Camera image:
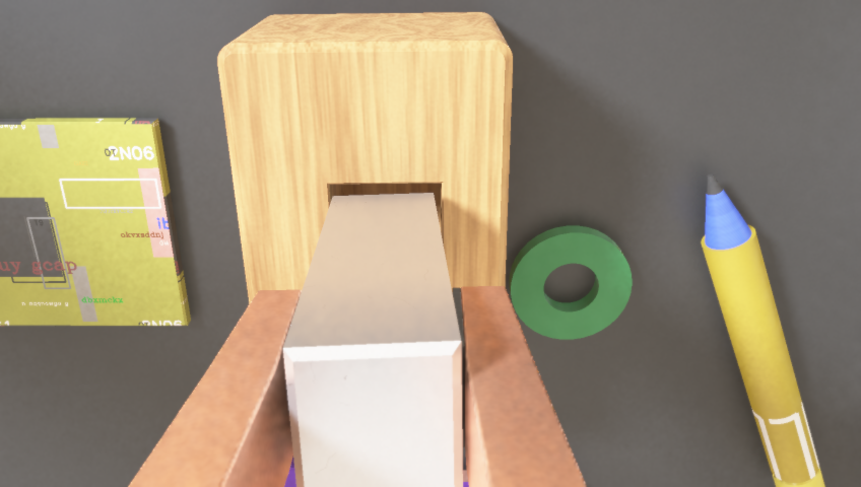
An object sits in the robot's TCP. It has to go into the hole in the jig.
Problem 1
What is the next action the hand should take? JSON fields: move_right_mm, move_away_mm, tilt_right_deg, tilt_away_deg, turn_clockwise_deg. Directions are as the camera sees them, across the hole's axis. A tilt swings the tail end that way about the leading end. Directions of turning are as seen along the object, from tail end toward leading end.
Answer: {"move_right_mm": 0.3, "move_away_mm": 0.3, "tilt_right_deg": -2, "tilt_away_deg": 7, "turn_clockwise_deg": 1}

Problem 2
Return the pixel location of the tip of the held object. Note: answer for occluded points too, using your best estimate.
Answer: (385, 240)

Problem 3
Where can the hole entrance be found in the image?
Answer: (387, 235)

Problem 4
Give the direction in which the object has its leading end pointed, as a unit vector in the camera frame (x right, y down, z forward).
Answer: [-0.04, -0.32, 0.95]

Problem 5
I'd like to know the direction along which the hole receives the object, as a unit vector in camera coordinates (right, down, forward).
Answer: [0.00, -0.42, 0.91]

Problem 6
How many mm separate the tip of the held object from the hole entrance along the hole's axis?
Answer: 3.3 mm

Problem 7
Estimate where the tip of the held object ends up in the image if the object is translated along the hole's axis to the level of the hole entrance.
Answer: (386, 234)

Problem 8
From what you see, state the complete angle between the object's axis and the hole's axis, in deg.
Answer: 7 deg
